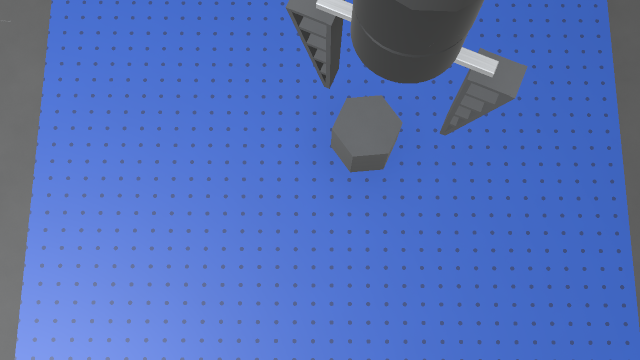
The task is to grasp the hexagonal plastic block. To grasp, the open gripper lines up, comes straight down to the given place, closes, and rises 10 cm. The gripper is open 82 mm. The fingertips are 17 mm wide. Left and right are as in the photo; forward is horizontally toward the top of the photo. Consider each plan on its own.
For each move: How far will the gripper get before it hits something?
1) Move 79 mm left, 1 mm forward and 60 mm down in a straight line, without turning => About 49 mm
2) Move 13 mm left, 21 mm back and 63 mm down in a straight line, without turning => All the way
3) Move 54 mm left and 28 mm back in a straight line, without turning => All the way
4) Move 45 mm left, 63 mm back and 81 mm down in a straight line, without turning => About 102 mm
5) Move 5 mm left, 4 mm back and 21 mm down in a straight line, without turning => All the way
